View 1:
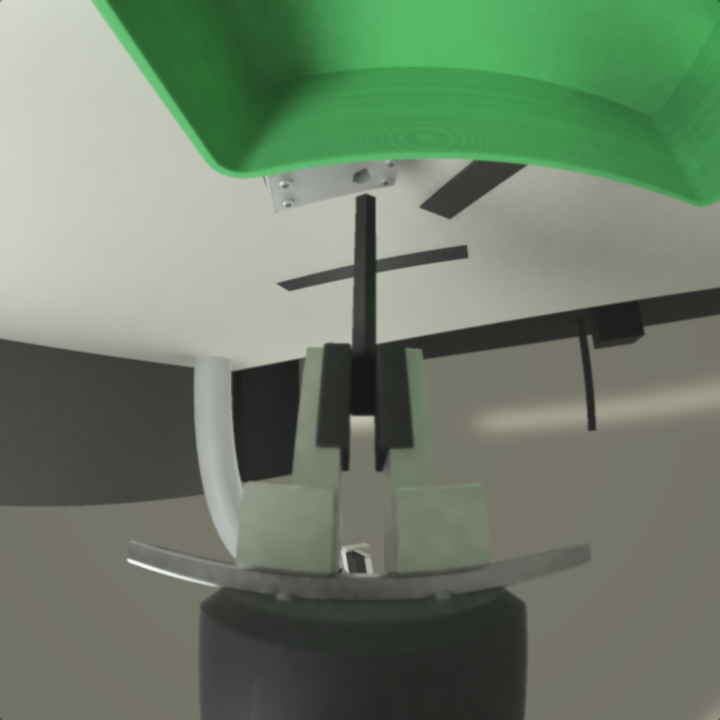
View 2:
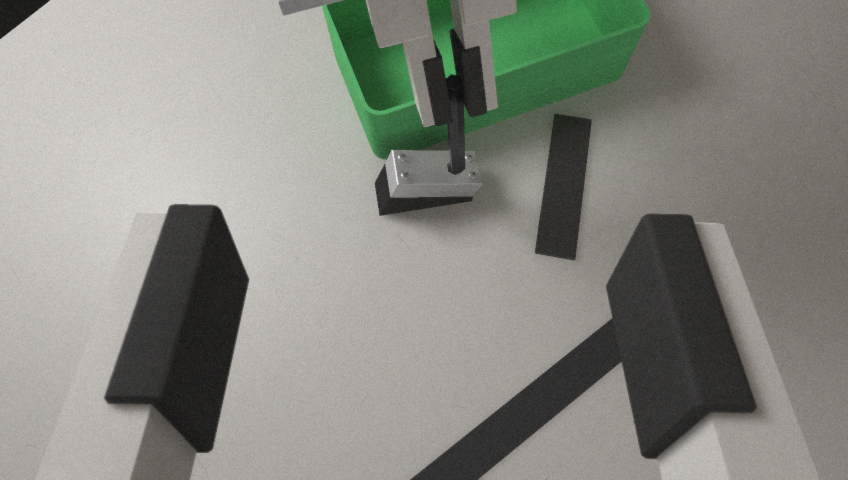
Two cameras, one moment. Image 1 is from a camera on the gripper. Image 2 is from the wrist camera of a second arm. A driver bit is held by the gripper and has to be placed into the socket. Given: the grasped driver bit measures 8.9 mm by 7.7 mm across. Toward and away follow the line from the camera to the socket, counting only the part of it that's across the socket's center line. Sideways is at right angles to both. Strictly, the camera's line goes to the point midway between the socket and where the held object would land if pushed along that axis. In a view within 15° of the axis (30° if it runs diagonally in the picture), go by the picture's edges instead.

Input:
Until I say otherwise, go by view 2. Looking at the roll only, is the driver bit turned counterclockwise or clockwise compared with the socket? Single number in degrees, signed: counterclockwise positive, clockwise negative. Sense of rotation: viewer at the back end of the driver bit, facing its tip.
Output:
5

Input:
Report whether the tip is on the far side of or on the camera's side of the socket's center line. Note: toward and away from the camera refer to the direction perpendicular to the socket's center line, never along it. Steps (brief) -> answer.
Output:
View 2: tip at [458, 167], socket at [454, 167]
View 1: tip at [365, 199], socket at [363, 176]
Let g be the gap along the axis, d the offset away from view 2's camera, and s the offset to the right in view 2
s ≈ 1.6 mm
In view 2 it looks 1.4 mm out along the axis: 0.58 g + 0.81 d = 1.4
In view 1 it looks 8.8 mm out along the axis: 0.79 g - 0.26 d + 0.56 s = 8.8
Solving: g = 8.6 mm, d = -4.4 mm
So: camera's side

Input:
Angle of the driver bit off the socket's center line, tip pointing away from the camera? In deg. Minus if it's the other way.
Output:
14

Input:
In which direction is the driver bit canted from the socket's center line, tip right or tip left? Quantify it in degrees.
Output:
right, 17 degrees
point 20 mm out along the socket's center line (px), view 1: [382, 213]
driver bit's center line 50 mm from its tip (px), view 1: [364, 318]
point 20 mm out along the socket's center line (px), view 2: [466, 150]
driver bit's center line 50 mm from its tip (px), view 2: [455, 120]
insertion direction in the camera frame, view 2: [-0.29, 0.38, 0.88]
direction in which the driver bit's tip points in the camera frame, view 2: [0.08, 0.34, 0.94]
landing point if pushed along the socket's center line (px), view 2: [452, 174]
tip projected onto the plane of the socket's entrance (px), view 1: [357, 184]

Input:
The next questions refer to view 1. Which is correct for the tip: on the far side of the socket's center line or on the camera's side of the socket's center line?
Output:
far side
